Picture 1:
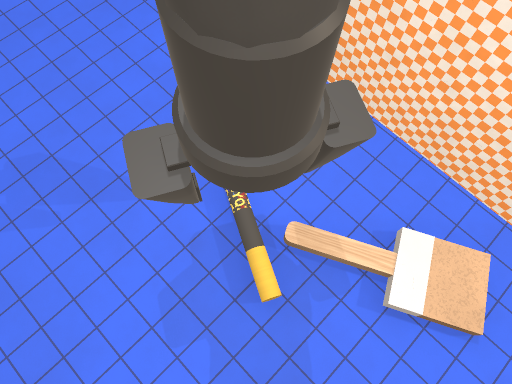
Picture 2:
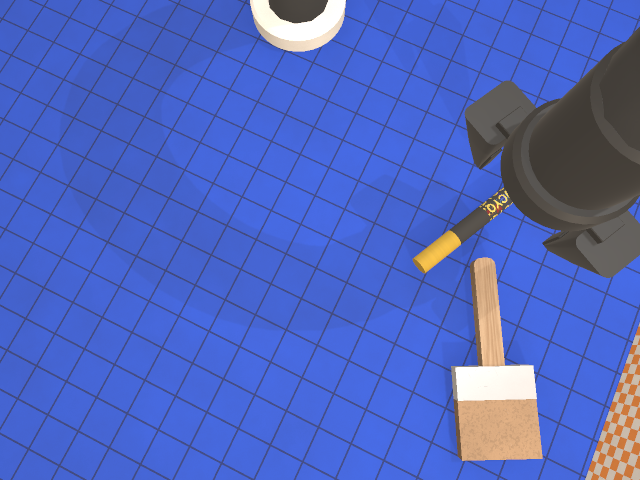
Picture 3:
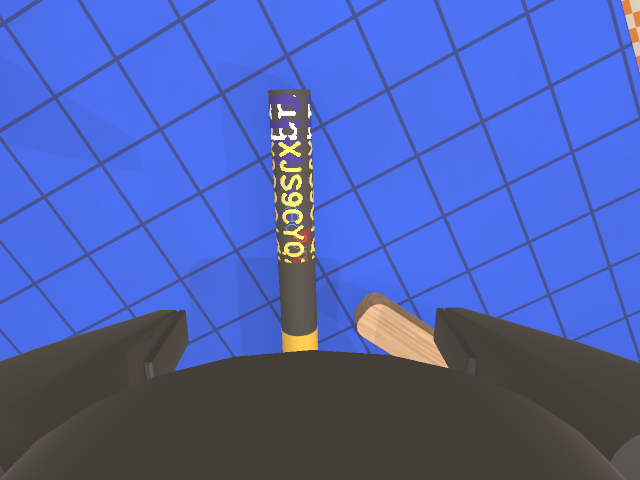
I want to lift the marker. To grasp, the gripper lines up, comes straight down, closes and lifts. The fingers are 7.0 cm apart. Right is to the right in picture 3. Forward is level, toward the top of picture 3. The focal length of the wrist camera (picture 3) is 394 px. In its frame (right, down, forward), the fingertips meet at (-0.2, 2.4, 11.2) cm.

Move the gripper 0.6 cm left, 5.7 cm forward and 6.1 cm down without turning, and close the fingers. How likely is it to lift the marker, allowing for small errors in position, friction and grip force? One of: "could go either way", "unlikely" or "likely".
likely
